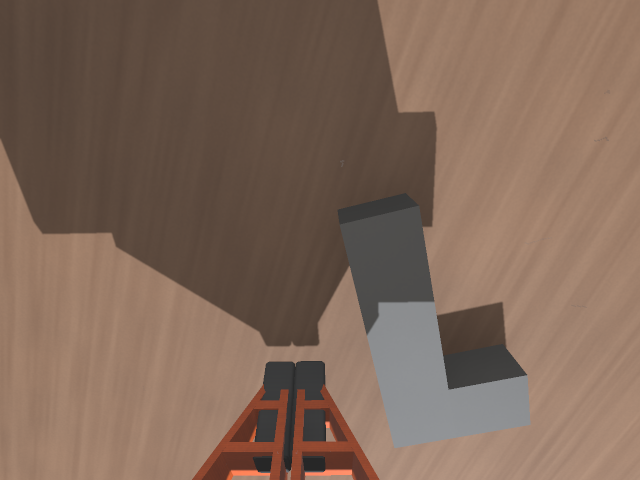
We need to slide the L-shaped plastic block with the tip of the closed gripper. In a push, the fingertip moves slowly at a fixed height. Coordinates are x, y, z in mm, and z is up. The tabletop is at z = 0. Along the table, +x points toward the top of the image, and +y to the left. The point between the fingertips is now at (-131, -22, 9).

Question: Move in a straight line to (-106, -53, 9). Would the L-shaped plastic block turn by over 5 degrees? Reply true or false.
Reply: true

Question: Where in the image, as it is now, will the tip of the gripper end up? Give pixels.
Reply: (392, 304)

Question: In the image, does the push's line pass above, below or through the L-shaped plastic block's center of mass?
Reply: Above it

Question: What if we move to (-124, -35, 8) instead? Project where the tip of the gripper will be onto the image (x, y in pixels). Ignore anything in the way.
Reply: (333, 352)

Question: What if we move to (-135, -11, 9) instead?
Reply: (262, 379)
